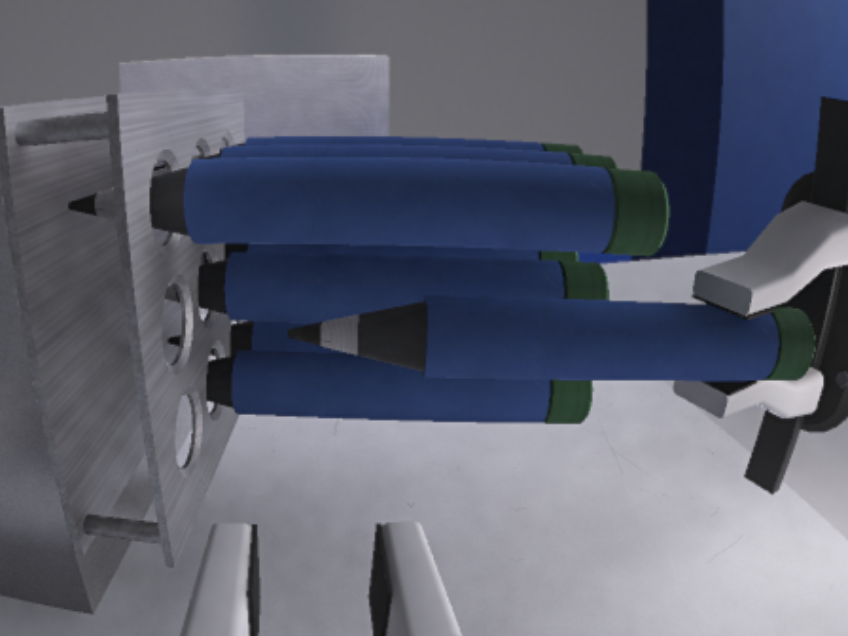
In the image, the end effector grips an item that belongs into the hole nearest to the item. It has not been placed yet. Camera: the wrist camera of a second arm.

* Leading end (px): [287, 333]
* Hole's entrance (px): [178, 324]
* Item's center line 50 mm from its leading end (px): [518, 338]
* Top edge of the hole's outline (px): [179, 283]
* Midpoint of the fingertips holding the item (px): [711, 344]
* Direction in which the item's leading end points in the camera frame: [-0.99, -0.02, 0.13]
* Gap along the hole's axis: 24.3 mm
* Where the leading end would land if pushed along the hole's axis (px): [180, 330]
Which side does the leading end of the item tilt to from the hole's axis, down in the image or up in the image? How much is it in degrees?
Down, 0.3°
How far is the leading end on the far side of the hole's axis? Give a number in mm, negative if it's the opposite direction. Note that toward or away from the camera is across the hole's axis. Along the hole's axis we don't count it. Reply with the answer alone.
1.6
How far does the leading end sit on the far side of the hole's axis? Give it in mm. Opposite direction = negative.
1.6
